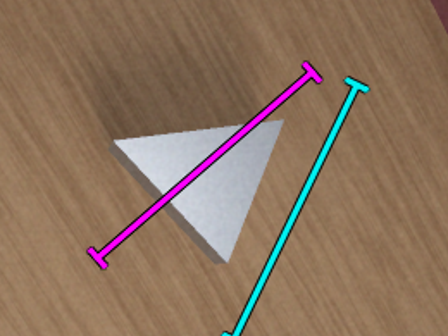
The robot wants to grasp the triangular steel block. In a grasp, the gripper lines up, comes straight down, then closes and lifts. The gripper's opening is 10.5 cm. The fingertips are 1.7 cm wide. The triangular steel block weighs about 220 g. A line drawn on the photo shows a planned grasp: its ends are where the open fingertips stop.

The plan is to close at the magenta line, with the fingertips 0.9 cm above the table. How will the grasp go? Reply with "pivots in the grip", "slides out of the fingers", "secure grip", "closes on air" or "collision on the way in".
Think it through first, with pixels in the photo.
Open fingertips: [97, 258] and [312, 72]
Way in: clear.
The fingers overlap it by 1.0 cm from their tips.
Width at the pads: 4.9 cm
Once gripped, the pads press on it head-on.
Weight: about 220 g
Center of mass: [202, 179], 0.6 cm horizontally from the middle of where it's gripped
The pads can hold that.
Answer: secure grip
